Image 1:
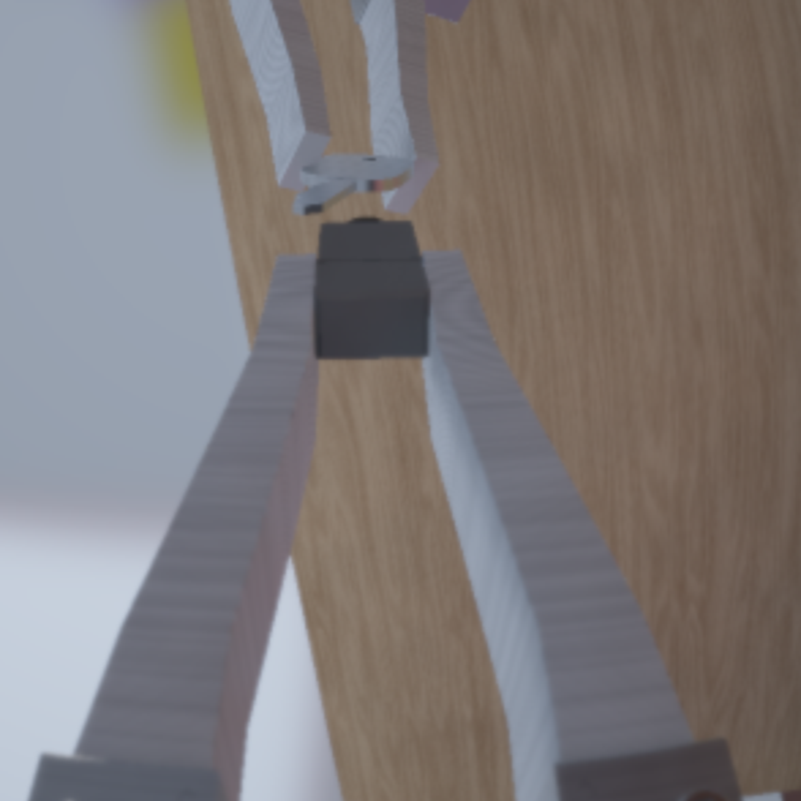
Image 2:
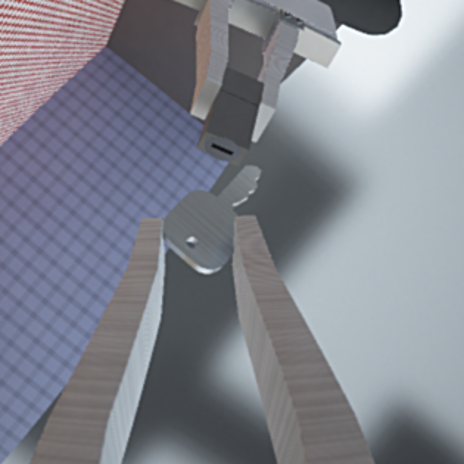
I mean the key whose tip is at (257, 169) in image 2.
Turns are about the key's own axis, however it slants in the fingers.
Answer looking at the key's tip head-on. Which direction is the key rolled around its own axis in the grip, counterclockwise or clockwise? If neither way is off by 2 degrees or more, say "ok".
counterclockwise

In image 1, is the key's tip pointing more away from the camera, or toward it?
toward
